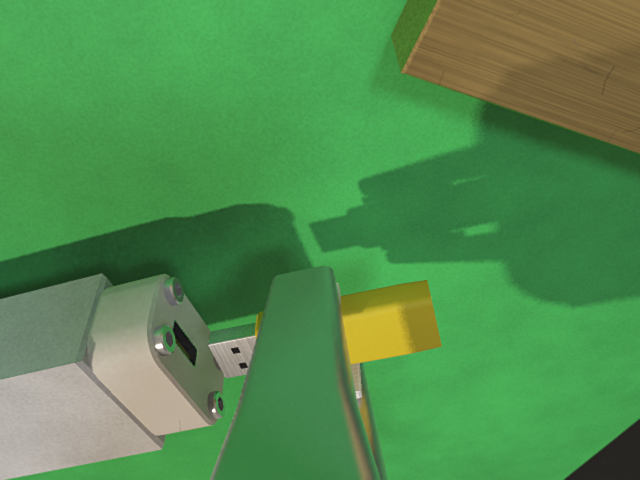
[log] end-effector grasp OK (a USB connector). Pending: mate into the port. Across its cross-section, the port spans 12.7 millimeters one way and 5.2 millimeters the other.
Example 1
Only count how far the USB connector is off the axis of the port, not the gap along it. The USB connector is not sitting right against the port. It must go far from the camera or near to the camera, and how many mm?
Far from the camera, by 3 mm.
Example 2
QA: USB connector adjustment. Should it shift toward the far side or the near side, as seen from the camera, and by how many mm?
Far side, 3 mm
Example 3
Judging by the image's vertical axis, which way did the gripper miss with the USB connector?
Down
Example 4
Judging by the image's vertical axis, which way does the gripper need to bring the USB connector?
Up
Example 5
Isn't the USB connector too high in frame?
No
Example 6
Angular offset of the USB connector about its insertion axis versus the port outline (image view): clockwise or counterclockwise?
clockwise
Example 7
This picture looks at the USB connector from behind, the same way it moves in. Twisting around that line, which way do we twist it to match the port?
Counterclockwise.
